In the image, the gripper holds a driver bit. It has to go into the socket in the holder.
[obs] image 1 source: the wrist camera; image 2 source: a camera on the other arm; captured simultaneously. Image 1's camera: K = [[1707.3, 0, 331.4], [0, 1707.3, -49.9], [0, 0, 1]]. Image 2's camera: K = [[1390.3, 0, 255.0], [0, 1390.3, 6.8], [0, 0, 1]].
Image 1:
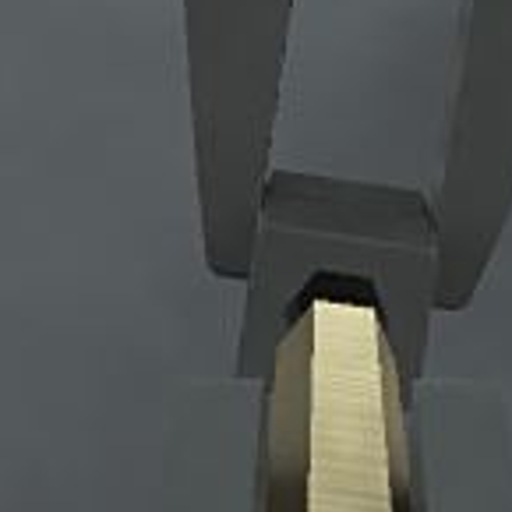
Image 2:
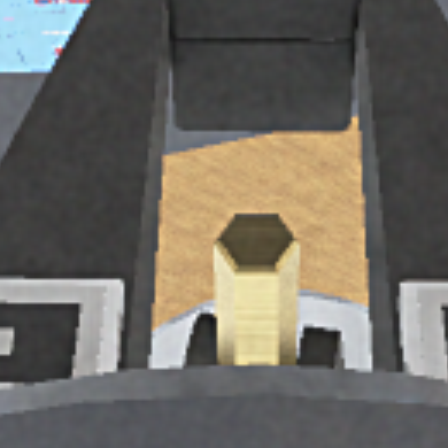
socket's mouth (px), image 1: [336, 319]
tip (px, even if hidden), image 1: [336, 352]
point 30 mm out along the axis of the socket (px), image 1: [336, 440]
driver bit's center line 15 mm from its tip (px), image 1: [337, 421]
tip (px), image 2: [256, 240]
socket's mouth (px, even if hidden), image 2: [262, 76]
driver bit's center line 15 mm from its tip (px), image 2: [256, 319]
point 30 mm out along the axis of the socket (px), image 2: [261, 258]
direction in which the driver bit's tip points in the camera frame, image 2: [0.00, -0.73, -0.68]
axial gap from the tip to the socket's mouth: 22 mm
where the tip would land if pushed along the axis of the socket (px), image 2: [256, 104]
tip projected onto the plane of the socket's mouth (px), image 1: [337, 277]
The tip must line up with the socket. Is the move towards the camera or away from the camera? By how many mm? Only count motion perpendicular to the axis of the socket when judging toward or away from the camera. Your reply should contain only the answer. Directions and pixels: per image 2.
4 mm away
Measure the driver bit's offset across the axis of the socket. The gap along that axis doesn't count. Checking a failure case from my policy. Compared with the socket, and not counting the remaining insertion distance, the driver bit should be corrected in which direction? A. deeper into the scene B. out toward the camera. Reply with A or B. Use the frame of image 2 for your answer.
A
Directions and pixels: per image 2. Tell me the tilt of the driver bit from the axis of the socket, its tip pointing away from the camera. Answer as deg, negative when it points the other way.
0.0
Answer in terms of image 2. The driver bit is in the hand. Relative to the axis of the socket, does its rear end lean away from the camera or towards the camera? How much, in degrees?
0.0°
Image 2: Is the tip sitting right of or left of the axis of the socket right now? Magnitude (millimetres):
1 mm left
